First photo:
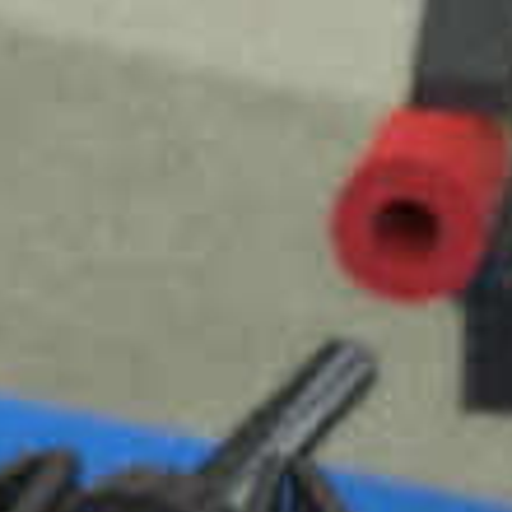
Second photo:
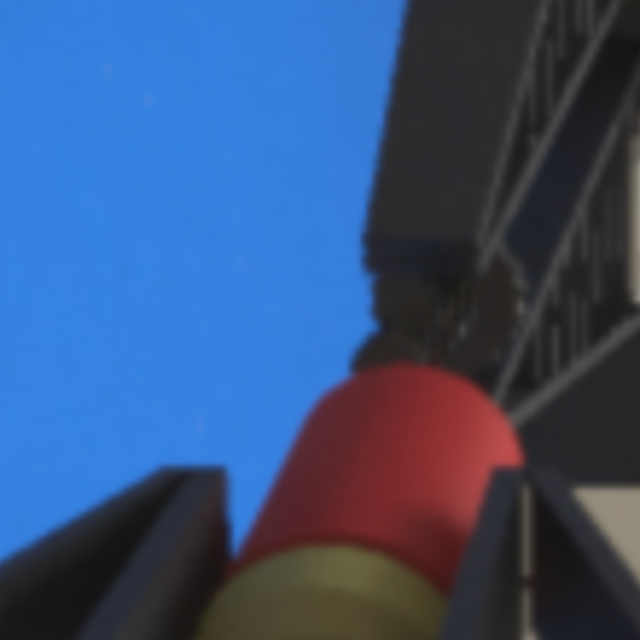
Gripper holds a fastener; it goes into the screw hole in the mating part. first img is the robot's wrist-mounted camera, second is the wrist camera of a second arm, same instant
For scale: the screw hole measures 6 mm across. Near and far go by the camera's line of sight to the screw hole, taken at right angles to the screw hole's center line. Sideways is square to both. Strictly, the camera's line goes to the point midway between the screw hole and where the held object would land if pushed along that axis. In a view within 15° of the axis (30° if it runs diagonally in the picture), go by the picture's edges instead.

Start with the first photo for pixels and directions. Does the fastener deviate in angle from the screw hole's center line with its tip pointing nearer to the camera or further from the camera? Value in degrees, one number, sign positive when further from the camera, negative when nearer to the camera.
-4
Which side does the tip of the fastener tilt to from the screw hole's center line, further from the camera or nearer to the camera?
nearer
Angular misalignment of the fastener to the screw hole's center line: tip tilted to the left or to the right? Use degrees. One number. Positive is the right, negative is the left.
9
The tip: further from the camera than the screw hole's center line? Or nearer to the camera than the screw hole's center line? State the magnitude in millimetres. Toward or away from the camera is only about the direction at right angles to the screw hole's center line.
further, 4.3 mm
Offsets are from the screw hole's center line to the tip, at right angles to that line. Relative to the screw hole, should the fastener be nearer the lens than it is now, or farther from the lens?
Nearer
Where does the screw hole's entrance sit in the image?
x=406, y=231
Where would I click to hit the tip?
x=347, y=366
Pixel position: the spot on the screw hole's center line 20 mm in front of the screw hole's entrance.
x=365, y=315
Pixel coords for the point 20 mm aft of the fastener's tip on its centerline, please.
x=238, y=479
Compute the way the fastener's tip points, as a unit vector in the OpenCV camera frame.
[0.29, -0.34, 0.89]
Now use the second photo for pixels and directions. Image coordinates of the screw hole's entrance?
x=407, y=473
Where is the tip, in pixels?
x=387, y=371
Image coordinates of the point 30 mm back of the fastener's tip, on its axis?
x=444, y=304
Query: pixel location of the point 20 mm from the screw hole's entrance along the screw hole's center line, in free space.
x=450, y=353
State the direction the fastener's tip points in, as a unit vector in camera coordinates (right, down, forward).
[0.01, 0.11, -0.99]
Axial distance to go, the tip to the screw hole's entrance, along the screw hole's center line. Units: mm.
20.1 mm
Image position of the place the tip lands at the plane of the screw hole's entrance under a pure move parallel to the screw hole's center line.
x=334, y=494
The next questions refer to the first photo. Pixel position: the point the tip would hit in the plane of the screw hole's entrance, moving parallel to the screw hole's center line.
x=390, y=277
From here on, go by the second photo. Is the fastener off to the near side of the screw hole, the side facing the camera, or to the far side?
far
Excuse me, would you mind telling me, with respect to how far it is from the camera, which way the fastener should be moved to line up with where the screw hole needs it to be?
Nearer the camera
